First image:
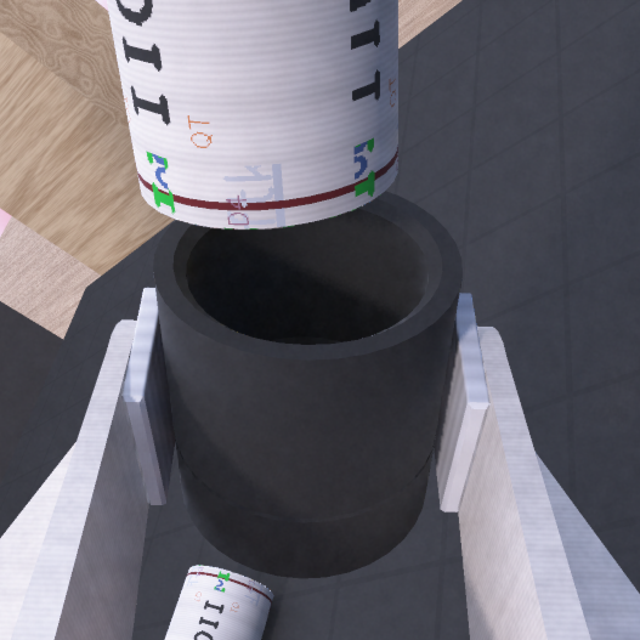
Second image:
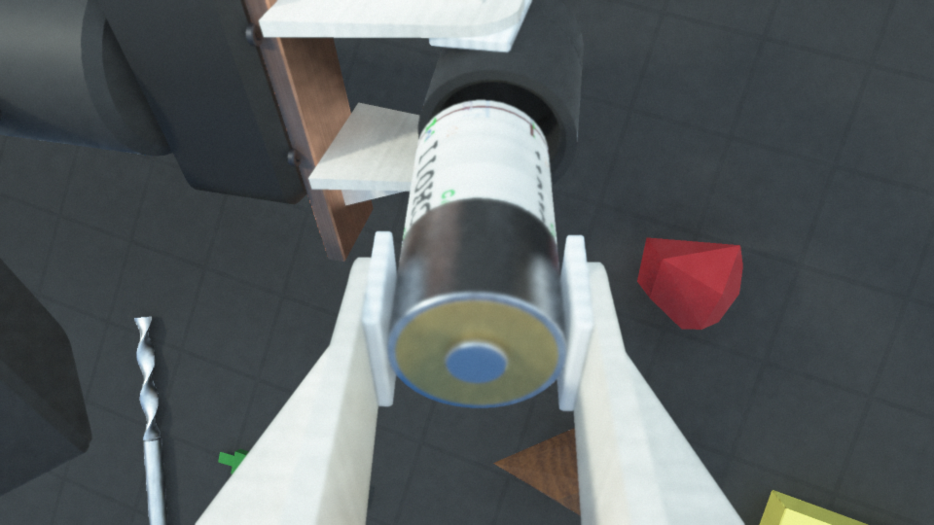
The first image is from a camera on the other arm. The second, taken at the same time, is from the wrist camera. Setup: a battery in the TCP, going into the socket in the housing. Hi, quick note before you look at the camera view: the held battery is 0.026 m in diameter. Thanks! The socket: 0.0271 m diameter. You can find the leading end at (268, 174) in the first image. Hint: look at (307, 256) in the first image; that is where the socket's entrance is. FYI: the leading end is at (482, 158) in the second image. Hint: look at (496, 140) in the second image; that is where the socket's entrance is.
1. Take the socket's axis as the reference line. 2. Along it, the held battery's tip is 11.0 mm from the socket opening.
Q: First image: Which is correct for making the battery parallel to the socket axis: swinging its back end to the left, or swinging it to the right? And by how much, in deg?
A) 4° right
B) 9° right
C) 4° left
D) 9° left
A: A
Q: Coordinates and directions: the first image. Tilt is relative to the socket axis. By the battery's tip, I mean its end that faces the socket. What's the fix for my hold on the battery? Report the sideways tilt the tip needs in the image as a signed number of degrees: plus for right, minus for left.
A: -4°
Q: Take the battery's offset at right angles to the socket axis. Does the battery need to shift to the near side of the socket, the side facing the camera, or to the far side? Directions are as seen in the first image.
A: far
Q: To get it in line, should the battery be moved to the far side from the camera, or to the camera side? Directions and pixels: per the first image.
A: To the far side from the camera, 1 mm.
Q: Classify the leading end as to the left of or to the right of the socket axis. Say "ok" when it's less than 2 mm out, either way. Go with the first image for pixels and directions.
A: left
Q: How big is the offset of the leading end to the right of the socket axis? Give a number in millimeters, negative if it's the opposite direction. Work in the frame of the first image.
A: -4
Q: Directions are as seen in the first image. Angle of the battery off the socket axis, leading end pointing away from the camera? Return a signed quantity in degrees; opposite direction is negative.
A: -7
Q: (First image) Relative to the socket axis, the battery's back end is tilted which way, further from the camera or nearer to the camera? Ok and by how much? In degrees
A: 7° further
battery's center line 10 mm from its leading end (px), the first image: (260, 75)
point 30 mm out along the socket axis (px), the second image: (476, 241)
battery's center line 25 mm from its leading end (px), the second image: (479, 242)
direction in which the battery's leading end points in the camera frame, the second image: [0.03, -0.69, 0.73]
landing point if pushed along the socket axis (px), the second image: (489, 124)
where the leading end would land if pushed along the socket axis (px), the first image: (270, 262)
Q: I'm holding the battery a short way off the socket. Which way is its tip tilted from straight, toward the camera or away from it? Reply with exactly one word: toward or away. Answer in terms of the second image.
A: away
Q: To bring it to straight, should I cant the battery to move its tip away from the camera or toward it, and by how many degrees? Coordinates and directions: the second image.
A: Tip toward the camera, 6°
